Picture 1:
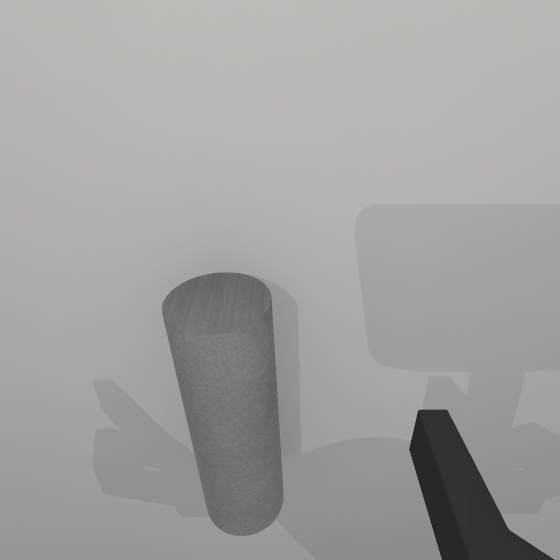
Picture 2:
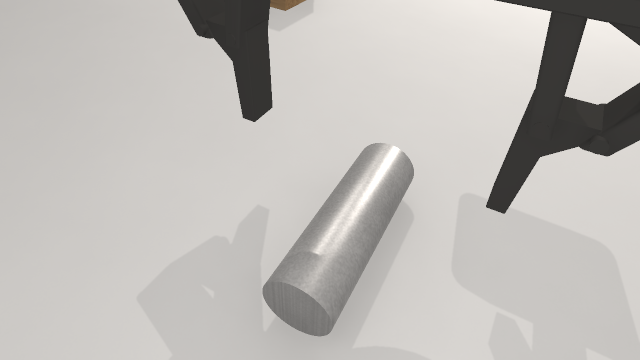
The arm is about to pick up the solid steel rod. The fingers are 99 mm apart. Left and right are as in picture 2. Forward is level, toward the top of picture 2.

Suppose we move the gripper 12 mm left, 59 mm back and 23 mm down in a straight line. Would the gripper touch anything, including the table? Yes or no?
No
